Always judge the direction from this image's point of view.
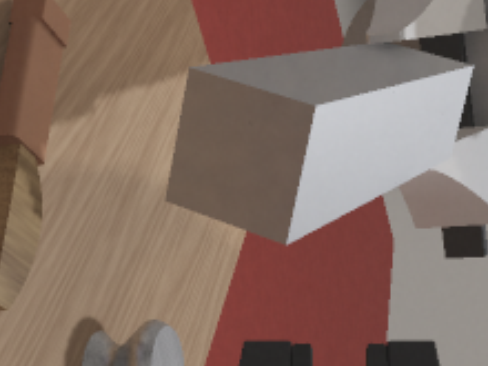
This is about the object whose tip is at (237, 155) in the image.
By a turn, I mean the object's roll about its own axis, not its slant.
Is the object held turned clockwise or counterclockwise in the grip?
Clockwise
